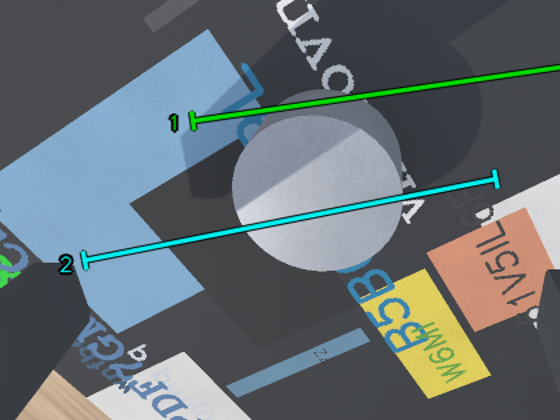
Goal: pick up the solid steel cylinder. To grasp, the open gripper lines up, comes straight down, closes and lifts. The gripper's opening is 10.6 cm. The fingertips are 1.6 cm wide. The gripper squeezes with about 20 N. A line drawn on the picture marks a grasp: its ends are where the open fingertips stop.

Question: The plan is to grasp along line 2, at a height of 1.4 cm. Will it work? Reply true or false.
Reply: true
